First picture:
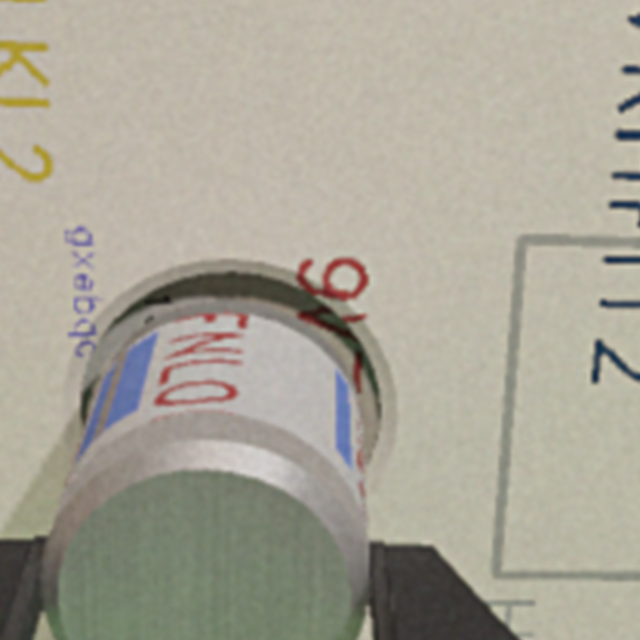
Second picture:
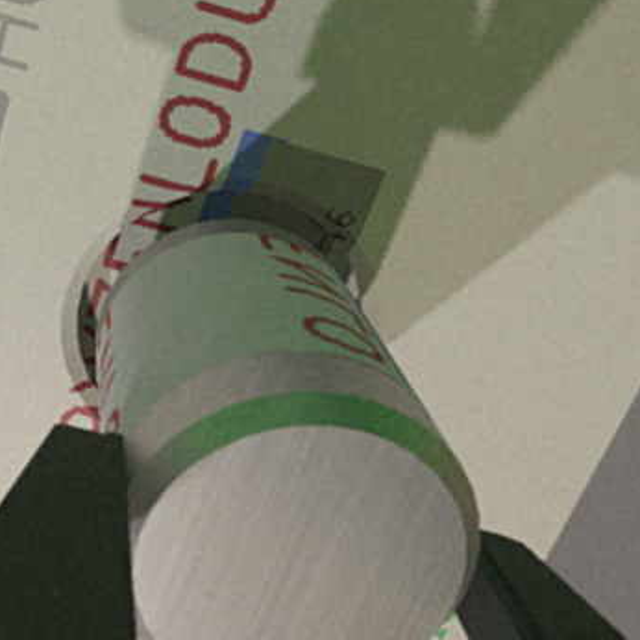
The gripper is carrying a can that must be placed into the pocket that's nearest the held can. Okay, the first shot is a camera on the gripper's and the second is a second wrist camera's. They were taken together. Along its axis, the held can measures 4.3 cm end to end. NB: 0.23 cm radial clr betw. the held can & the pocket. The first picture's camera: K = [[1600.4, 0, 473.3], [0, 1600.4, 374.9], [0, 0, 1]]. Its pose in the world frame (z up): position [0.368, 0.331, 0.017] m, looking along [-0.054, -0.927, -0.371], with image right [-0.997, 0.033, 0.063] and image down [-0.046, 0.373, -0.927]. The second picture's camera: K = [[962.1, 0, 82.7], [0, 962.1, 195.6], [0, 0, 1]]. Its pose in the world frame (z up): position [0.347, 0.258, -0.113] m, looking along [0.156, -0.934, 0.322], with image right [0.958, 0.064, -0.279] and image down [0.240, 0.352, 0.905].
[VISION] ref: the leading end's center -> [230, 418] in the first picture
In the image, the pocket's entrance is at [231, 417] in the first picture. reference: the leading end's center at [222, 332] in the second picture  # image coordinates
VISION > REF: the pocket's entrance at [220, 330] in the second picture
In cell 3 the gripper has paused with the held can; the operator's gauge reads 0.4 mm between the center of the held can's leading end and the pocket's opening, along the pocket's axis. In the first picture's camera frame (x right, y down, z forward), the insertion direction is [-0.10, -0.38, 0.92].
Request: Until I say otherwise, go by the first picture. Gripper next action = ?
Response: It's lined up and straight, so push it straight in.
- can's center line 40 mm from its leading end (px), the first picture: [208, 582]
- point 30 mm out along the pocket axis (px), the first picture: [220, 531]
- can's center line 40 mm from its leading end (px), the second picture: [291, 543]
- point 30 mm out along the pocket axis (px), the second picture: [261, 472]
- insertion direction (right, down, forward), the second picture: [0.00, -0.33, 0.94]
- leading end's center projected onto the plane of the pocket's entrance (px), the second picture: [221, 330]
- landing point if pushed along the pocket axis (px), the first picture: [230, 417]
